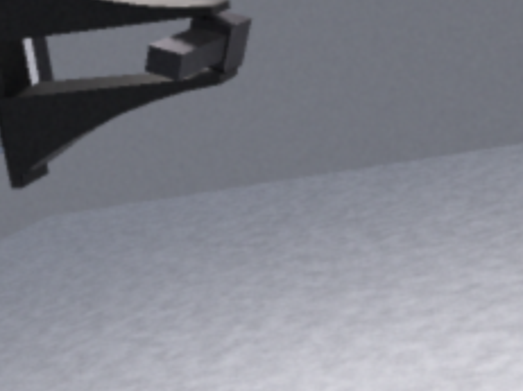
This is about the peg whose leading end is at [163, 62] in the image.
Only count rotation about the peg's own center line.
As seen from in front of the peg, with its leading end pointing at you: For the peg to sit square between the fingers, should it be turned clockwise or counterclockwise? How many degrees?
Counterclockwise, 19 degrees

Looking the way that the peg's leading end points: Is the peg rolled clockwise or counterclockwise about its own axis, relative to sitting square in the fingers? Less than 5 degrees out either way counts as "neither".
Counterclockwise

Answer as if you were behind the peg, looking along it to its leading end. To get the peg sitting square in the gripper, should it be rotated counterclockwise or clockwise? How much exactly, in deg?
Clockwise, 19 degrees

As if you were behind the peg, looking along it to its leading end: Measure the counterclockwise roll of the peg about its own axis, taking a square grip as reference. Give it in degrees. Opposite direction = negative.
19
